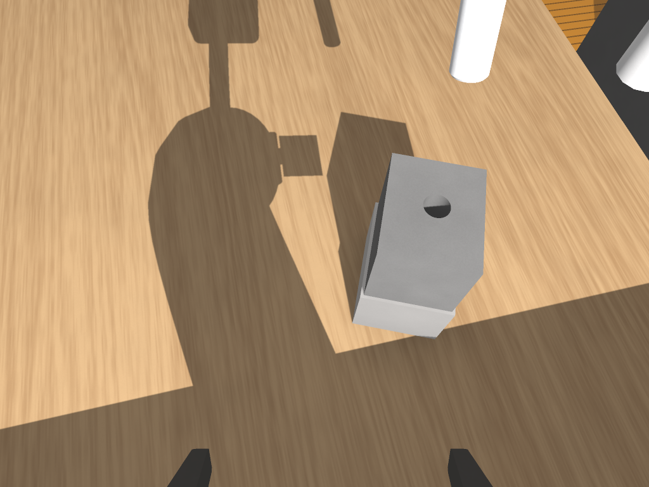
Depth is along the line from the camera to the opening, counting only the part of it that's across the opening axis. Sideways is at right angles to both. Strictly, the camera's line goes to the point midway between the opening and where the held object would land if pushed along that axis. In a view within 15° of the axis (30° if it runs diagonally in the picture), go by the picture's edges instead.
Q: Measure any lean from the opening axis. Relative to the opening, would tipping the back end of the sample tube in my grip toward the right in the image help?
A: Yes
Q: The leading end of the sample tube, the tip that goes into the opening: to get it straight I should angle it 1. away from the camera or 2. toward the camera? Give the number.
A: 1
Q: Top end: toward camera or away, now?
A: away
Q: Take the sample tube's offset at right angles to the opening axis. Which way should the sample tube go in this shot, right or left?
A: It should go right.
